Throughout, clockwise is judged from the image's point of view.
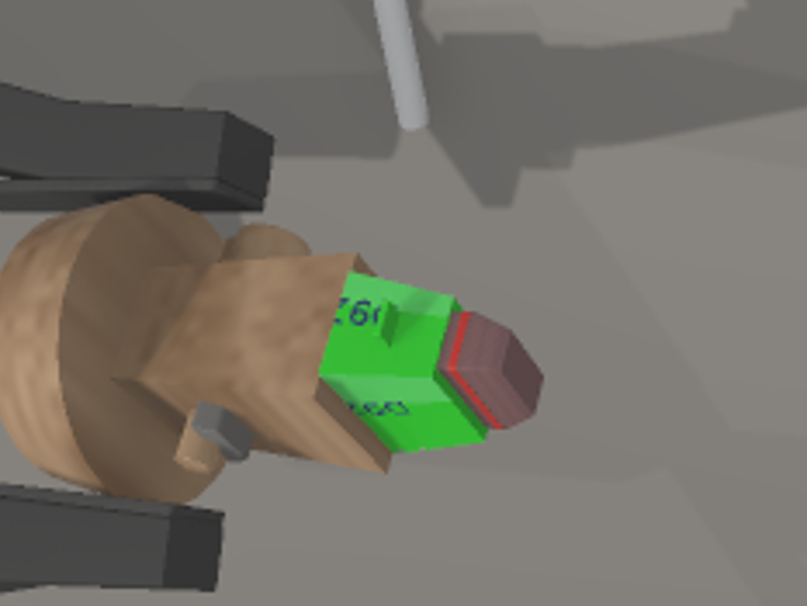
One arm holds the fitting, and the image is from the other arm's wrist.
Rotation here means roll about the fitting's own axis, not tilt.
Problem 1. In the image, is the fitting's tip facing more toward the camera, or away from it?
Toward

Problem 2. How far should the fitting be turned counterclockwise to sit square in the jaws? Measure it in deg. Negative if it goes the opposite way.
18
